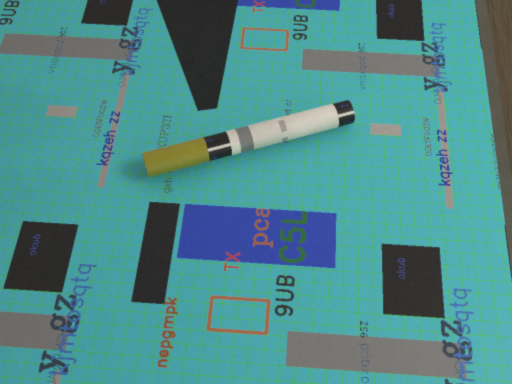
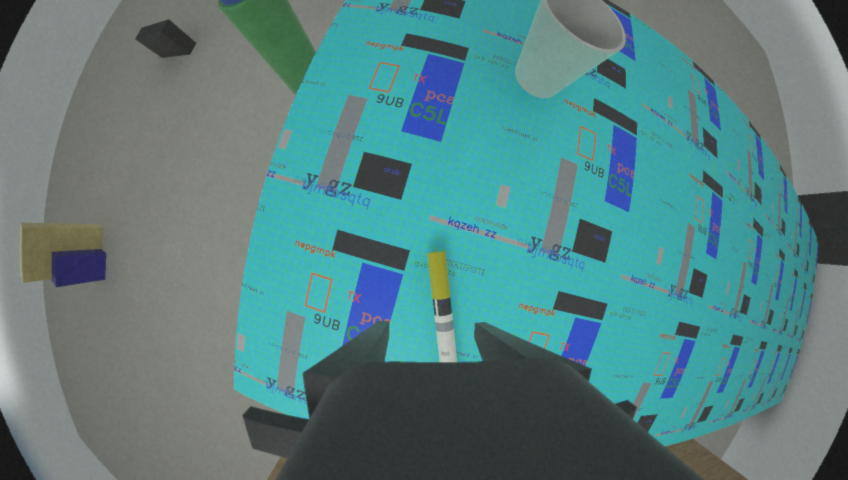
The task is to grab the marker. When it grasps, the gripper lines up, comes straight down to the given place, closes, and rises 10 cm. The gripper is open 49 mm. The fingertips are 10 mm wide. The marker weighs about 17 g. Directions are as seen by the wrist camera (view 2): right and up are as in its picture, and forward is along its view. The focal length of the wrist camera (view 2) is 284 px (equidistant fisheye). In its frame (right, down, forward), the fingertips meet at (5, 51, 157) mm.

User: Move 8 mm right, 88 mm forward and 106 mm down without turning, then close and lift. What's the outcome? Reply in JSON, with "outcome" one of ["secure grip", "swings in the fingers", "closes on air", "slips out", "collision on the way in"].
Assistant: {"outcome": "closes on air"}

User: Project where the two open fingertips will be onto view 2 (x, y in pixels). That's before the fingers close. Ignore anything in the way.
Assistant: (411, 401) and (461, 401)

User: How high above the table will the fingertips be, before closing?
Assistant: 10 mm

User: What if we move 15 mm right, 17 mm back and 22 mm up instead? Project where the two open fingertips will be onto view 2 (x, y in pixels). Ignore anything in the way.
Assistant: (413, 297) and (508, 297)
